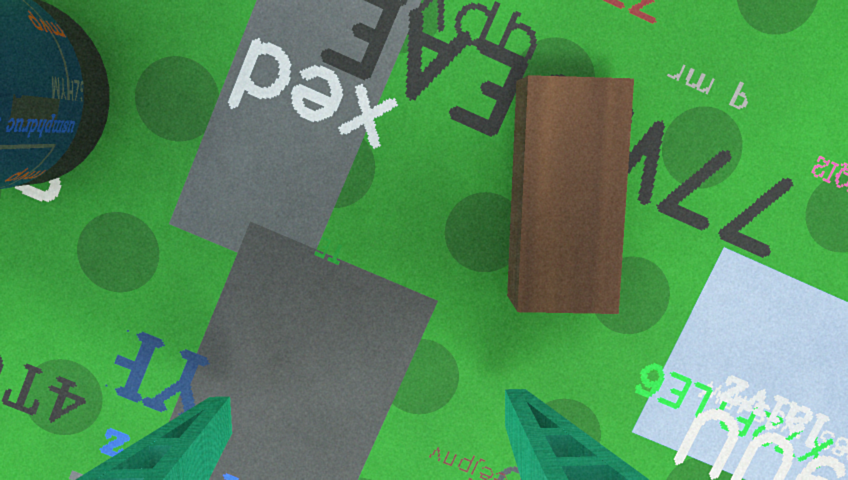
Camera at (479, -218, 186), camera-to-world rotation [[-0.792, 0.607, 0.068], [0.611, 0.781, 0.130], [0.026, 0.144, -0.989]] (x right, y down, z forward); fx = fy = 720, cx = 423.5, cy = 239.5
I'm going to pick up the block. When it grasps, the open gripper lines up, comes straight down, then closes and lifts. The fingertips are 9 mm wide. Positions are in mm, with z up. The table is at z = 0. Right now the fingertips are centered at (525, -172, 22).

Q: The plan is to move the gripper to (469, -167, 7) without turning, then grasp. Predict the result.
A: It's held firmly, and lifts cleanly.
